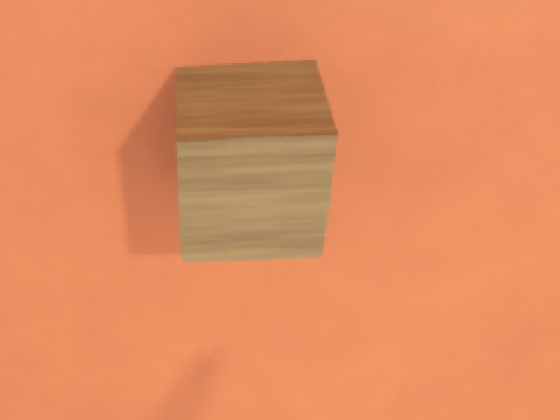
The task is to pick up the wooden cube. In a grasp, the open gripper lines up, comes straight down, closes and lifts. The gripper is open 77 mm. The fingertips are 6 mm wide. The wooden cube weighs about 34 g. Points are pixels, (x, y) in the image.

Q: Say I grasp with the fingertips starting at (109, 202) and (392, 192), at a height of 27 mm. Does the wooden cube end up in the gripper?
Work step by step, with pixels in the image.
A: Way in: clear.
The fingers overlap it by 12 mm from their tips.
Width at the pads: 37 mm
Once gripped, the pads press on it head-on.
Weight: about 34 g
Center of mass: (248, 161), 7 mm horizontally from the middle of where it's gripped
The pads can hold that.
Answer: Yes.
